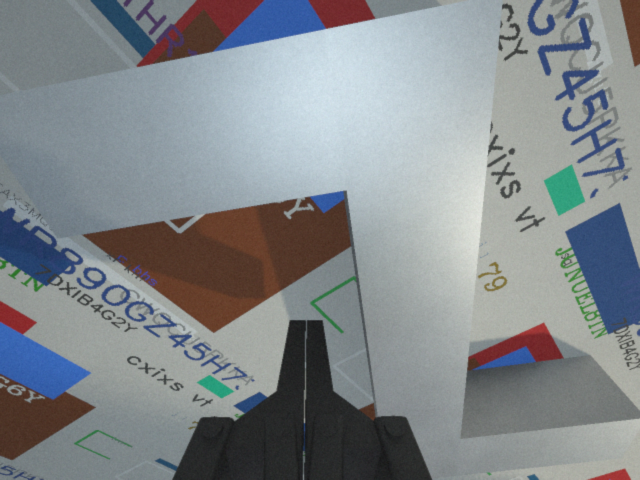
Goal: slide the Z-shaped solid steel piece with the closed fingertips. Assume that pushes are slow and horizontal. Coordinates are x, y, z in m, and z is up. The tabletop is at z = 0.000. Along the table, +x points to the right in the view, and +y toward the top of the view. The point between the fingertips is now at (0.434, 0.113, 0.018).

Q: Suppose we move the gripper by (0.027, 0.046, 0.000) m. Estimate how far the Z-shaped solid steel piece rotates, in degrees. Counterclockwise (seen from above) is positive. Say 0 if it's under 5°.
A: -10

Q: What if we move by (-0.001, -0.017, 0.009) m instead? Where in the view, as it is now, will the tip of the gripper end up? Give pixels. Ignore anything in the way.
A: (303, 394)
